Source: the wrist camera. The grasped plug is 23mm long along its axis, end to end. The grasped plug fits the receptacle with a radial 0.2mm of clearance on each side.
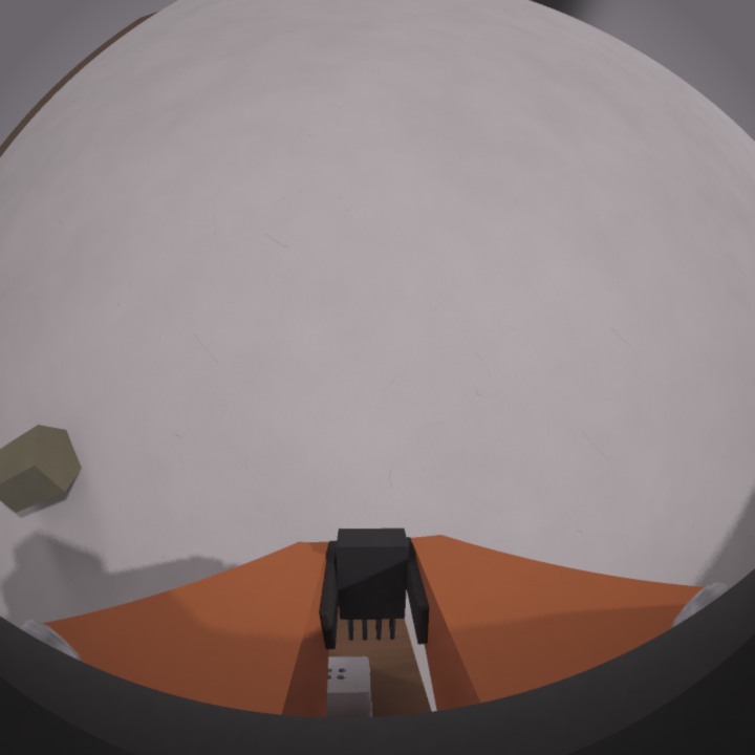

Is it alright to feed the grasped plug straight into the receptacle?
Not yet. Tilt the grasped plug's tail end 16° farther from the camera, pivoting on its tip. Move the grasped plug 10 mm left and 1 mm closer to the camera. Then slide it straight in.
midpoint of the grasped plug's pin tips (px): (371, 634)
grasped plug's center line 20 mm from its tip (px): (371, 550)
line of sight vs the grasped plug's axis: 45°
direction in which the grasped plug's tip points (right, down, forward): [-0.01, 1.00, 0.05]
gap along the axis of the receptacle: 8 mm
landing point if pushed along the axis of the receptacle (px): (373, 667)
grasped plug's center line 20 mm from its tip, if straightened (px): (366, 538)
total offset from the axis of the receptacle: 10 mm
